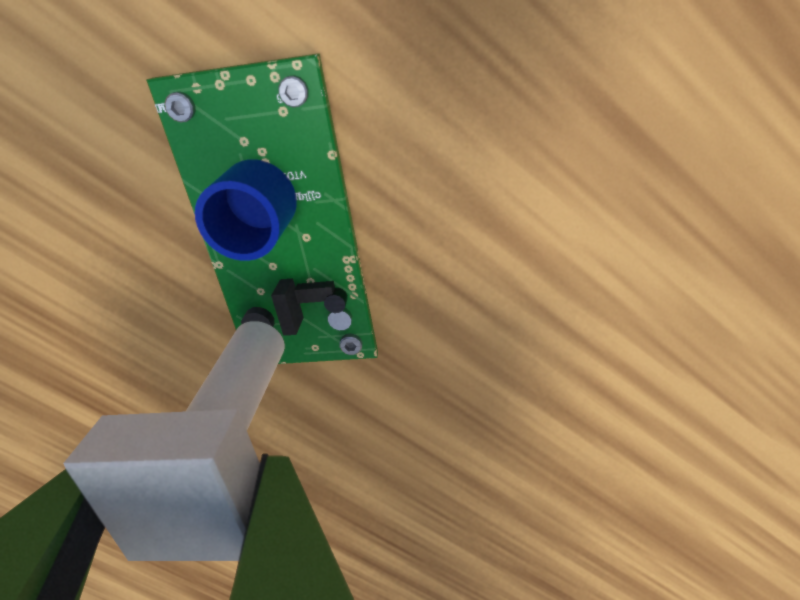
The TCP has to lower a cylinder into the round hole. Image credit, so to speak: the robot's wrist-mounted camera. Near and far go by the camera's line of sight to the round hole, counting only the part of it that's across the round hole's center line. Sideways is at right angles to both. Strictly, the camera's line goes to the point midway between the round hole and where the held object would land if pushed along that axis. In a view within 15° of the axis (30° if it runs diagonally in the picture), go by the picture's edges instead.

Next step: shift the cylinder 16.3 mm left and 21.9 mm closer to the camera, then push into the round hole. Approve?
Yes. It's already straight, so go ahead.
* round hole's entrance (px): [237, 222]
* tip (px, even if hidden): [260, 341]
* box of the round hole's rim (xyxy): [202, 188, 271, 253]
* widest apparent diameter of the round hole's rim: 74 px
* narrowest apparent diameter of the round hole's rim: 60 px
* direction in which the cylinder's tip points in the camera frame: [0.09, -0.52, 0.85]
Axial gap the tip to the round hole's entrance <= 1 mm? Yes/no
yes
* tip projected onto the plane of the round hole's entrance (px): [260, 340]
